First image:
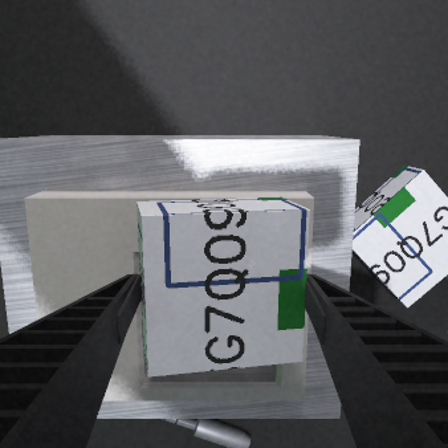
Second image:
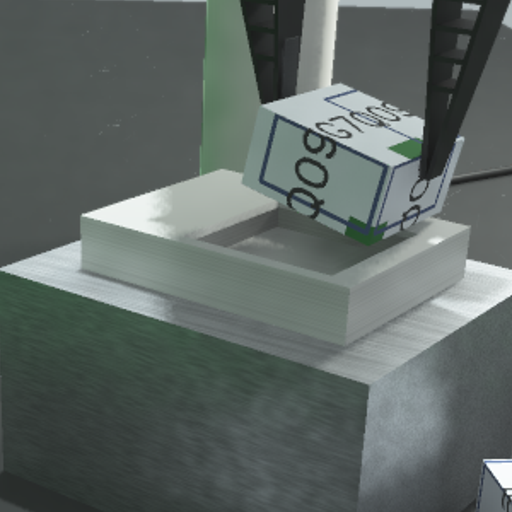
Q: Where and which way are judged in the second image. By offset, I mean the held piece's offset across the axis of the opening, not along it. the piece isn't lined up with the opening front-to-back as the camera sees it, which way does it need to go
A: forward, toward the camera
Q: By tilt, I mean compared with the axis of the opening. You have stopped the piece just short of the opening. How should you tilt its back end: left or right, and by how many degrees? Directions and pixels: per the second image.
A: Left, 10.2°
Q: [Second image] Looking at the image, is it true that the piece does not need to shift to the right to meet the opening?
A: Yes
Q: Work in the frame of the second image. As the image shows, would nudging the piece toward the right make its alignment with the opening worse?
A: Yes
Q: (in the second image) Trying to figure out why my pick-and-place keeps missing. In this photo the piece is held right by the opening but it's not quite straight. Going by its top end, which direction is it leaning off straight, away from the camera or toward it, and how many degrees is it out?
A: Toward the camera, 6.2°
